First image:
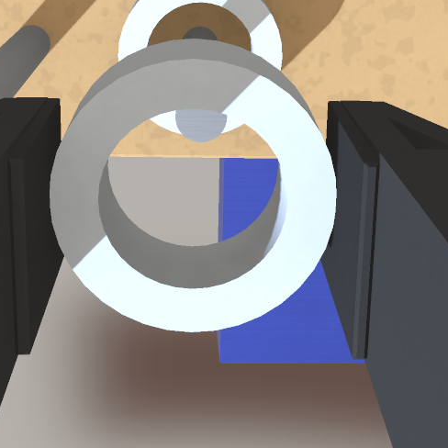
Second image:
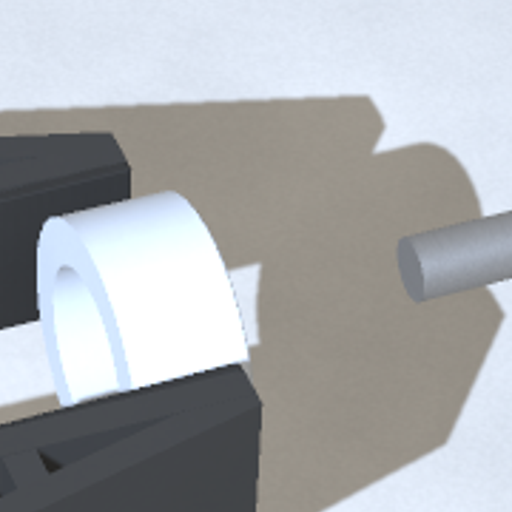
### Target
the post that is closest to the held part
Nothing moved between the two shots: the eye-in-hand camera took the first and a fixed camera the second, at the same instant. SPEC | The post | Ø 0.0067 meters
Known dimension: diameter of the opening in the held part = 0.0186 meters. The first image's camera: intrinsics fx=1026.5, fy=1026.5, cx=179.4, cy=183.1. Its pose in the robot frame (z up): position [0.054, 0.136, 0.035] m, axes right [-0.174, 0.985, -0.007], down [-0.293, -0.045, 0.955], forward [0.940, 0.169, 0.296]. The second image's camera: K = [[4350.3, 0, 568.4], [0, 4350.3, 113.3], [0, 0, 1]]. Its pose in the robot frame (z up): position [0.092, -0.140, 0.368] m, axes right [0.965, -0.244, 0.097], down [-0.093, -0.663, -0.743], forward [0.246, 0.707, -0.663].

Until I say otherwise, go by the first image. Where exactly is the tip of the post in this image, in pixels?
[201, 117]
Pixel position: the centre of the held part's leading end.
[192, 166]
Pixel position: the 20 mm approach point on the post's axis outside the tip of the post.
[201, 159]
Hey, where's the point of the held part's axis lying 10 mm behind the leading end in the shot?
[192, 195]
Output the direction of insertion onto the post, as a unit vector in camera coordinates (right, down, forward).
[0.02, -0.30, 0.96]
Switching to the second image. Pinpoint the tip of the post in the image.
[410, 269]
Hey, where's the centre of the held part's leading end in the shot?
[201, 329]
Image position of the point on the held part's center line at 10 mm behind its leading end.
[105, 353]
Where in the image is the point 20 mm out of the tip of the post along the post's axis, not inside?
[224, 316]
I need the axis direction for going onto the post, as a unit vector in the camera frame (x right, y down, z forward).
[0.90, -0.22, 0.38]
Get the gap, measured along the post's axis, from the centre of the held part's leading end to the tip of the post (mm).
22.8
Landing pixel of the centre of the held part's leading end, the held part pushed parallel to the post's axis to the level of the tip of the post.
[414, 276]
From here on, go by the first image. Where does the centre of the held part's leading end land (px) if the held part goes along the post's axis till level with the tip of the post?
[193, 117]
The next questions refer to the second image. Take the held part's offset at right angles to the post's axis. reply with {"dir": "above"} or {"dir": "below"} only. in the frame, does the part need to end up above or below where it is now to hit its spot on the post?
{"dir": "above"}
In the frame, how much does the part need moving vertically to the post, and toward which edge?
0.7 mm, toward the top edge
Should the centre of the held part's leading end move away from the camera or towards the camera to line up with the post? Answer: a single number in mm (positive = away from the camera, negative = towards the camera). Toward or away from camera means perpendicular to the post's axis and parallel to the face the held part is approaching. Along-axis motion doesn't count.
0.7
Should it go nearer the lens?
No
